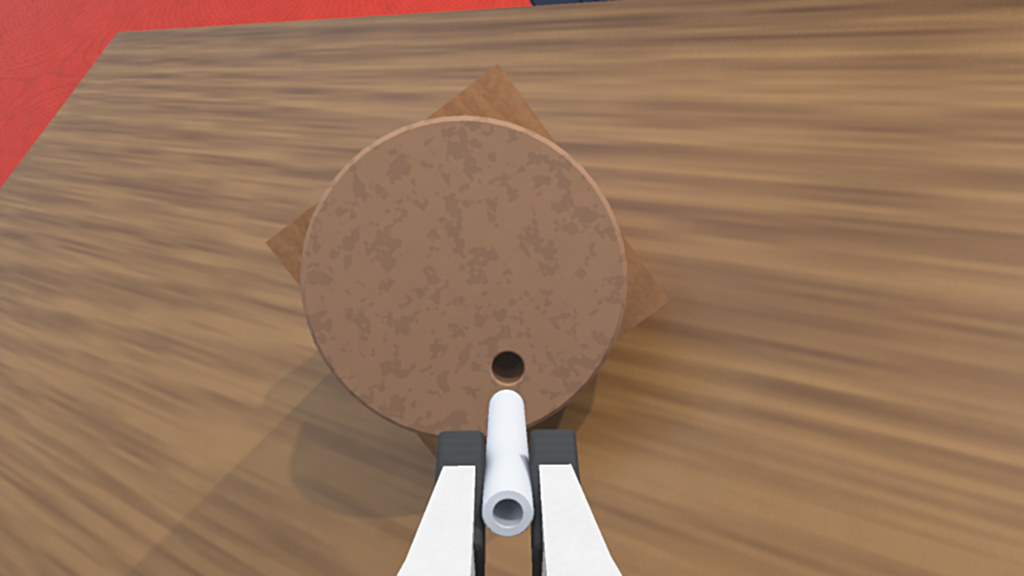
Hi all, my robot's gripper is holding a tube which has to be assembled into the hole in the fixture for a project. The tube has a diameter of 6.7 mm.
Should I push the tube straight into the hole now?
Yes. It's lined up and straight, so push it straight in.

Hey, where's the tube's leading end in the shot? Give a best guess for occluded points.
(506, 406)

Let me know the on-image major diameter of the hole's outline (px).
33

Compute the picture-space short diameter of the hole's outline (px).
32

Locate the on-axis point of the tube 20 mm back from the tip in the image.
(507, 441)

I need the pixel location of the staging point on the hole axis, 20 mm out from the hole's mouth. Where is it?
(508, 390)

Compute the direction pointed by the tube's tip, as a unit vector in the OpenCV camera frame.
[-0.01, -0.14, 0.99]

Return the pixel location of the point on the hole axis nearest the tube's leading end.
(508, 406)

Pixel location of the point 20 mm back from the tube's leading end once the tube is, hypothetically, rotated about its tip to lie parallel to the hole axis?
(507, 440)

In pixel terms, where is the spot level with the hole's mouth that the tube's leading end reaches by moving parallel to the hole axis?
(506, 368)
